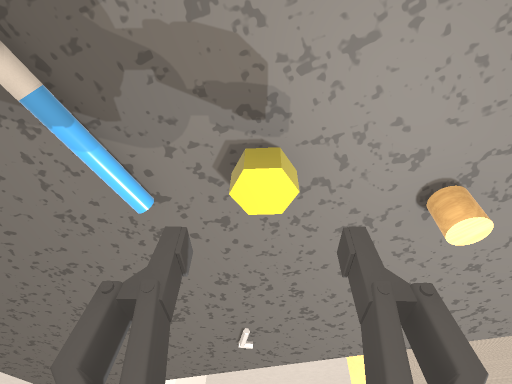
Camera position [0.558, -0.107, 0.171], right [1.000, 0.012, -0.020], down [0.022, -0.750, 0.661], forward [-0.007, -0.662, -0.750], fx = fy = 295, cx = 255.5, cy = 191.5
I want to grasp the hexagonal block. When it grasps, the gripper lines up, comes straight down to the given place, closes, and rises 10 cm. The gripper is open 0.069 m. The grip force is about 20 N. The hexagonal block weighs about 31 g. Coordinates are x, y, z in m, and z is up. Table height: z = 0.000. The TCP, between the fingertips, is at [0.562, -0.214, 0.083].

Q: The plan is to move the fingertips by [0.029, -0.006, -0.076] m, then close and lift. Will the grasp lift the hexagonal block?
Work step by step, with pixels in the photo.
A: Open fingertips: [256, 157] and [359, 156]
Their height above the table: 0.007 m
Way in: a finger hits the hexagonal block at [254, 168].
Answer: No.

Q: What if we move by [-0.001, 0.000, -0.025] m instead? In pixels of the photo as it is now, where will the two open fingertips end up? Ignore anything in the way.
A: [197, 203] and [329, 202]

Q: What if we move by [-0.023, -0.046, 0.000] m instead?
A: [160, 290] and [281, 291]
